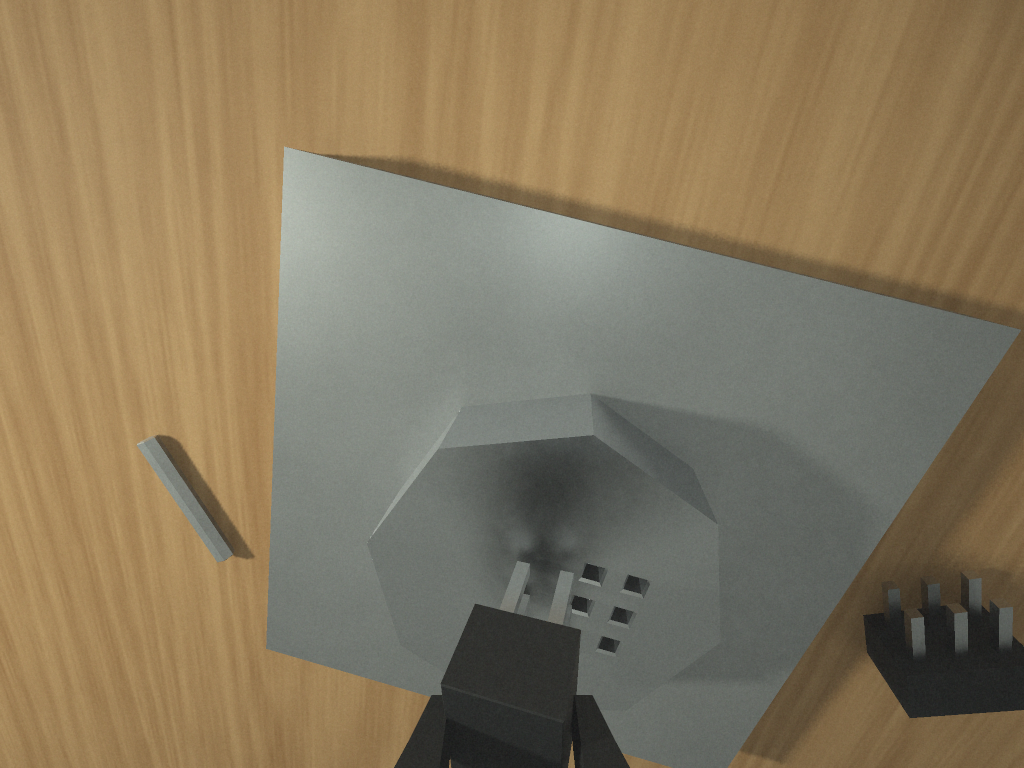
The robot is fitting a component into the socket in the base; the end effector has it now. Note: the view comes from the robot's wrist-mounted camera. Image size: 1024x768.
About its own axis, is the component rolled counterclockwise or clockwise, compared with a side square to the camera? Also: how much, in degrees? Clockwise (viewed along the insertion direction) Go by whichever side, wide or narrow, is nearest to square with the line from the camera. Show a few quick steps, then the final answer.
Across its leading end, its midline runs from [517, 596] to [571, 609]
Square to the camera, that would run from [518, 593] to [571, 612]
So it's rolled about 10° counterclockwise
=> counterclockwise, 10 degrees

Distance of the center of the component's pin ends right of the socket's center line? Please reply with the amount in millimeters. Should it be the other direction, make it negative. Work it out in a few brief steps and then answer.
Leading end at [544, 603], socket at [601, 612]
Gap along the axis ≈ 2.4 mm
Pushed straight in, it lands at [544, 596]
Its miss has a component of 56.8 px left
Scale that way ≈ 3.54 px/mm
Offset = 56.8 / 3.54 = 16.0 mm
=> -16.0

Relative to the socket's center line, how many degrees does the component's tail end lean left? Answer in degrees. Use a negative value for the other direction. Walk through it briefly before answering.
Leading end at [544, 603]
30 mm back along its center line: [514, 712]
If it were straight, that would be at [535, 710]
The difference has a component of 21.5 px left
At about 4.47 px/mm, that's 21.5 / 4.47 = 4.8 mm
Its tail end leans asin(4.8 / 30) = 9° that way, so its leading end points right
=> 9

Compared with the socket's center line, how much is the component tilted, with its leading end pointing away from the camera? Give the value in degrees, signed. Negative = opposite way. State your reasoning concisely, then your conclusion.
If it were straight, the component would be seen about 46° from end-on
It's seen about 51° from end-on
Its tail end leans 51 - 46 = 5° farther from the camera, so its leading end points closer to the camera
=> -5

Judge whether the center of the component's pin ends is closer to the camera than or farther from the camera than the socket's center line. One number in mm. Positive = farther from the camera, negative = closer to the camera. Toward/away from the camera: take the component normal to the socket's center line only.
-4.2

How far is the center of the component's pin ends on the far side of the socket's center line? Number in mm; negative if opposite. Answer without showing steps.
-4.2

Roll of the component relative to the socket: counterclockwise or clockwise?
counterclockwise

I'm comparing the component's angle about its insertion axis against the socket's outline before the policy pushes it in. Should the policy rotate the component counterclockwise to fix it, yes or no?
No.

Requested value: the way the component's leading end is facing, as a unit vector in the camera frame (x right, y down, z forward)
[0.28, -0.41, 0.87]

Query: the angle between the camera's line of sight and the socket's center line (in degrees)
47 degrees
